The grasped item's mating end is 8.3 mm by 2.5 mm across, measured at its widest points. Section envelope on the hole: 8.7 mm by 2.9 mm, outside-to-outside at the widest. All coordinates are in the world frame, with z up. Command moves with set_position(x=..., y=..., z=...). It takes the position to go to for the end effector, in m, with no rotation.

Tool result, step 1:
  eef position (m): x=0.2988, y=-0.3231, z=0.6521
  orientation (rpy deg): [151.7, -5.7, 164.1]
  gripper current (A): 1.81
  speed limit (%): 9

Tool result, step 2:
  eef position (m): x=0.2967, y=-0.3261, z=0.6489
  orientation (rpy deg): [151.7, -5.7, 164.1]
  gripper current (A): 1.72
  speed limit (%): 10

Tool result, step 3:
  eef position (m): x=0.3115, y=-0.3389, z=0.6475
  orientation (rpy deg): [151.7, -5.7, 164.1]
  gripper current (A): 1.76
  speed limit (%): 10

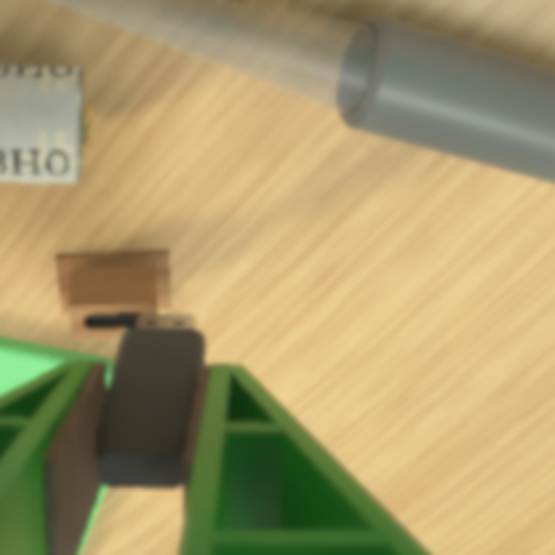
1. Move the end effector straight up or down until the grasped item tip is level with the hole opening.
set_position(x=0.3115, y=-0.3389, z=0.6459)
